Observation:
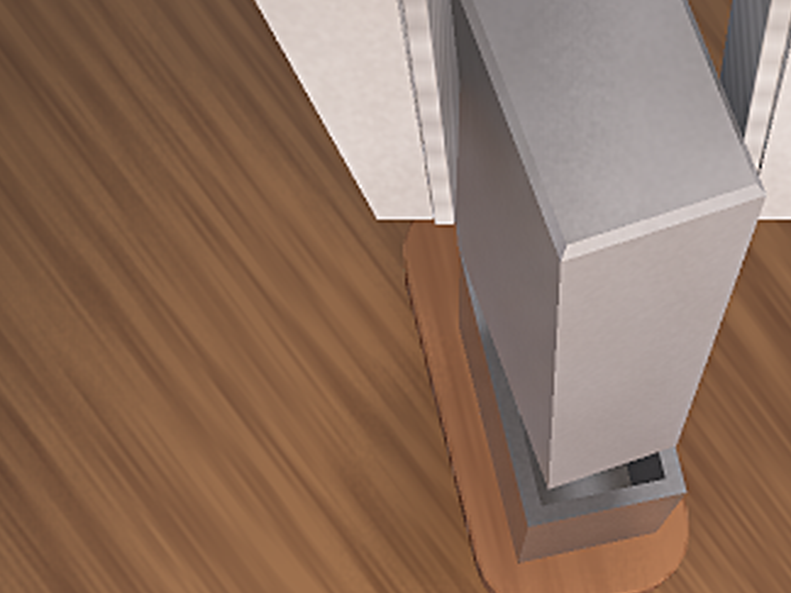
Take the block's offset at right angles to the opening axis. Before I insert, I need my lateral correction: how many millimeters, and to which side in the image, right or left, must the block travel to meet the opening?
1.9 mm, right

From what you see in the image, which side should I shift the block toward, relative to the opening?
The right

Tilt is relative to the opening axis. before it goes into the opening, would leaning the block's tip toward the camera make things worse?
yes

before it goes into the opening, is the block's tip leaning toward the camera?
yes

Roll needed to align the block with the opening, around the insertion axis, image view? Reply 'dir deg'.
cw 6

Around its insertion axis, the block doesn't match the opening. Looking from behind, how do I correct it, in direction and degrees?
Clockwise by 6°

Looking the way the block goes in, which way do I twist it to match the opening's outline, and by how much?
Clockwise, 6°

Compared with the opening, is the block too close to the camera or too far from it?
Too close

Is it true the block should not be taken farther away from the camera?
No

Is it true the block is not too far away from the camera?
Yes

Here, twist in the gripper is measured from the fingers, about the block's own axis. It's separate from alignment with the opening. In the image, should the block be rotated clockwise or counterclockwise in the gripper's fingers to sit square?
clockwise

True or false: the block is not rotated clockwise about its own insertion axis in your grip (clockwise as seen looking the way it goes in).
True

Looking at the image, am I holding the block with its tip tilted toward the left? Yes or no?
No

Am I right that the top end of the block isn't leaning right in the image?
Yes
